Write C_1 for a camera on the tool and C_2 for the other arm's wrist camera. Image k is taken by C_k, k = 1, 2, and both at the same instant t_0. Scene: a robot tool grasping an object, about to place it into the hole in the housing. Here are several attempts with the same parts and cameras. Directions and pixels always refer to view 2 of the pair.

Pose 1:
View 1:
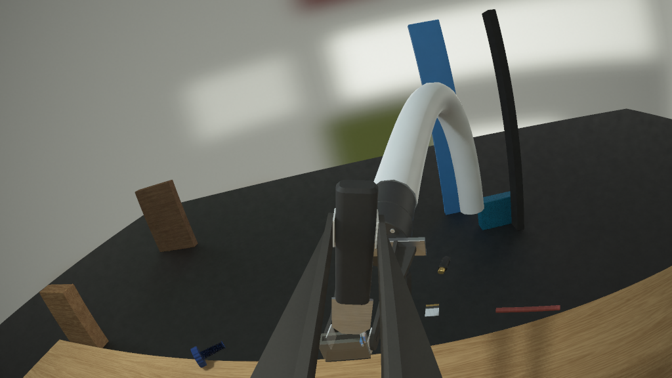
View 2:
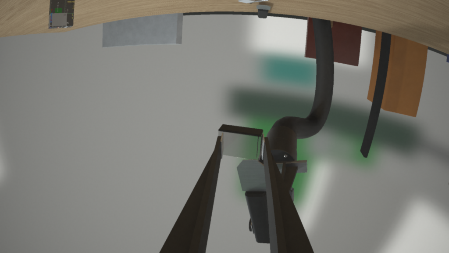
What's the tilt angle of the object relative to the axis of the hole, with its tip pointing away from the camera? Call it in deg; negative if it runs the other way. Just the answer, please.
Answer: +3
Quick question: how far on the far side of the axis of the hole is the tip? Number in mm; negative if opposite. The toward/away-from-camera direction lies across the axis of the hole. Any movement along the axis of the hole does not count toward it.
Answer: -0.1
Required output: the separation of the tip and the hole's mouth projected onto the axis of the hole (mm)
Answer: 5.5 mm

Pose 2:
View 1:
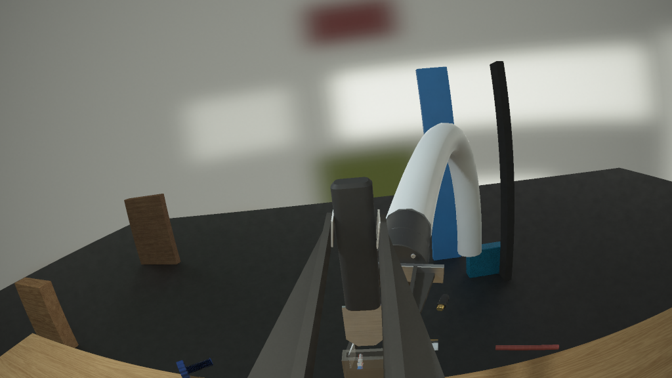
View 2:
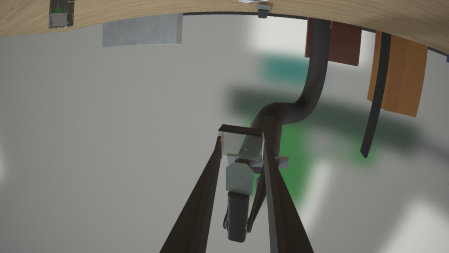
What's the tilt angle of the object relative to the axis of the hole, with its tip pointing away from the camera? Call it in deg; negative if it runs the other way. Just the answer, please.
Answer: 0
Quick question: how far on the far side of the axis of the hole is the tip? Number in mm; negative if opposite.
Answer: +0.1
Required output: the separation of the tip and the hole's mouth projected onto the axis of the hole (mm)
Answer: 10.0 mm

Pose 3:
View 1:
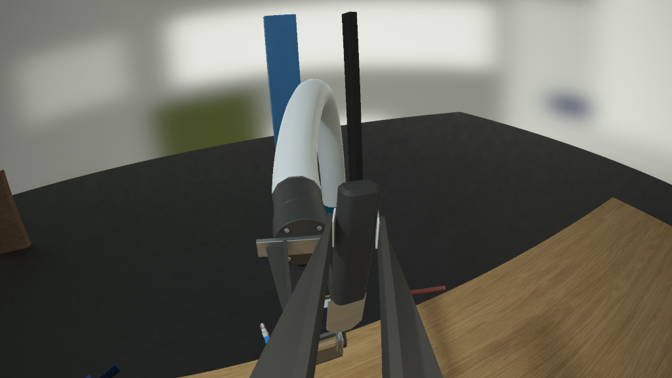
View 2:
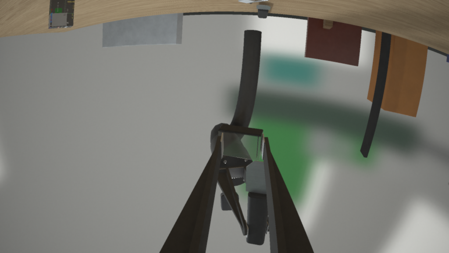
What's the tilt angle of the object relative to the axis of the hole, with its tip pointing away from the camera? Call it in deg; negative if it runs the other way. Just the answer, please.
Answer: +2
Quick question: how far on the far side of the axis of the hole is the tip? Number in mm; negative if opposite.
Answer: -2.6
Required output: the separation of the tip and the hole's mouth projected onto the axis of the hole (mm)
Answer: 4.9 mm
